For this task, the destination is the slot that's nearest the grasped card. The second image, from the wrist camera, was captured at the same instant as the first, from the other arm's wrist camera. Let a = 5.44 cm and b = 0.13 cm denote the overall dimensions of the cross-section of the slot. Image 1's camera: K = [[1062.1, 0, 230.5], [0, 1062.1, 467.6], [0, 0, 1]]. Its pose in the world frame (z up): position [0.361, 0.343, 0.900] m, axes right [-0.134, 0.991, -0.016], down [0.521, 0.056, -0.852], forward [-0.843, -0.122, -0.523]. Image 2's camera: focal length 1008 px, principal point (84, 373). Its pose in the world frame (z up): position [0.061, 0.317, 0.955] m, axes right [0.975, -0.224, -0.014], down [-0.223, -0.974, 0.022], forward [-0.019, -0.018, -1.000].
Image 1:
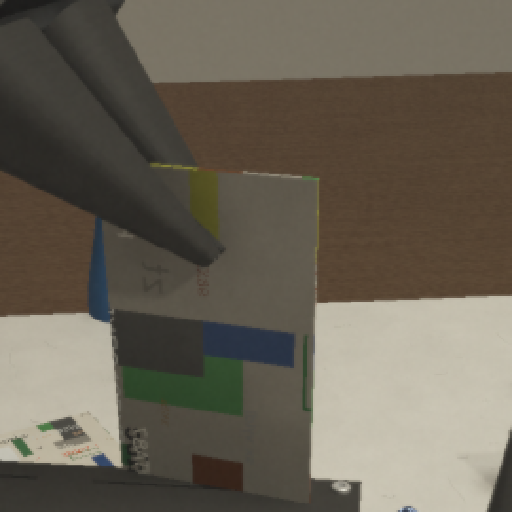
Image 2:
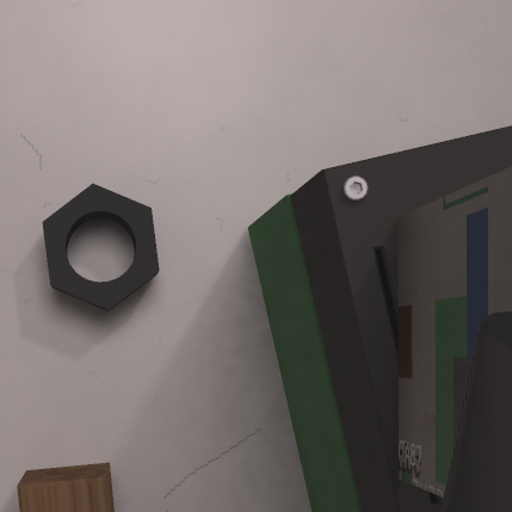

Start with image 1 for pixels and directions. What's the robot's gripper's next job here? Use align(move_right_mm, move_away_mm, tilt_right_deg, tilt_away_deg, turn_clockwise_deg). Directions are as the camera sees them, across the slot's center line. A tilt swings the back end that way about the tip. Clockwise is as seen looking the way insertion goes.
align(-6.1, 0.9, 0, 0, -12)
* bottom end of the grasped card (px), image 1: (213, 486)
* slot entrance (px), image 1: (191, 485)
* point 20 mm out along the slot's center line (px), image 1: (188, 421)
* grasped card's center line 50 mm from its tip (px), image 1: (208, 314)
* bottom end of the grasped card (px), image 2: (400, 348)
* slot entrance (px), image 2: (407, 377)
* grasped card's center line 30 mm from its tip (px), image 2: (450, 347)
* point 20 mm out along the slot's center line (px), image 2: (440, 379)
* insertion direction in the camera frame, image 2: [0.01, -0.02, 1.00]
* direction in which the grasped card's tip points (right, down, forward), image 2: [0.01, -0.02, 1.00]
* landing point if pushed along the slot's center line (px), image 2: (399, 348)
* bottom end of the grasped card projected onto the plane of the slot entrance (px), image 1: (213, 486)
